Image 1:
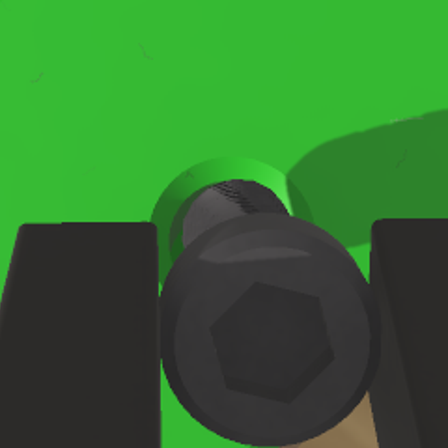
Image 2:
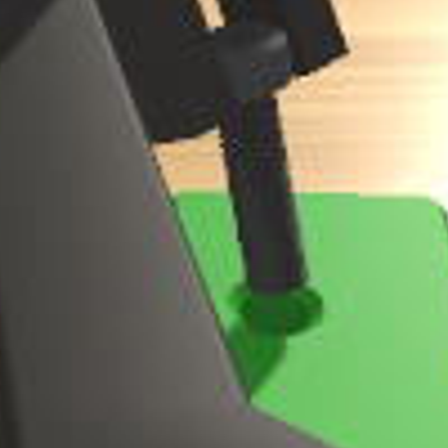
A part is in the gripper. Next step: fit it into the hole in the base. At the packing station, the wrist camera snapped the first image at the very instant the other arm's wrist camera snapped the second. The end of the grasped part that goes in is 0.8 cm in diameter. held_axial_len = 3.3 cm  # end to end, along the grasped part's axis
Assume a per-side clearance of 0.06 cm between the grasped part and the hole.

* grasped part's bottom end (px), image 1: (237, 232)
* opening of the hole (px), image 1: (232, 240)
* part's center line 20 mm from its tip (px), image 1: (256, 292)
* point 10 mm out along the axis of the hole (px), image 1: (237, 223)
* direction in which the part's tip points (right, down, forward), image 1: [-0.10, -0.23, 0.97]
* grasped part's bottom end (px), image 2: (278, 282)
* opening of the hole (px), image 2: (276, 305)
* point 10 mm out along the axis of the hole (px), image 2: (282, 240)
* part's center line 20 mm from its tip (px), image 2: (251, 136)
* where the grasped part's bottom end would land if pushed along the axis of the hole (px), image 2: (275, 306)
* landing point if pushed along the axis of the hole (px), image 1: (235, 238)
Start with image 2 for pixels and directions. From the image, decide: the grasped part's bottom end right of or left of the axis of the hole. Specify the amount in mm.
0.0 mm
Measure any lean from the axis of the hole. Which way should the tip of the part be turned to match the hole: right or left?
Left
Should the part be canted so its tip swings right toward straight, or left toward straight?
Left
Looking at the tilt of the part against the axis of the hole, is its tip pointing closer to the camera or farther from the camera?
closer
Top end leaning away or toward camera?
away
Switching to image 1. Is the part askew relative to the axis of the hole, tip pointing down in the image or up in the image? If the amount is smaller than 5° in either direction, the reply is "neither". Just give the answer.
up
